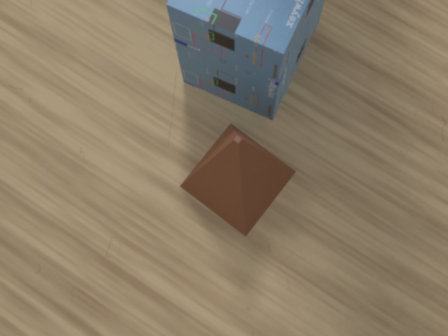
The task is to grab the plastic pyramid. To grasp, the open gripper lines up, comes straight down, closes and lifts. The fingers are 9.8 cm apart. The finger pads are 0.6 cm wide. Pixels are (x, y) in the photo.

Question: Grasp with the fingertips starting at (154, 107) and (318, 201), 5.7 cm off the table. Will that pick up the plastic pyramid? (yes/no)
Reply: yes
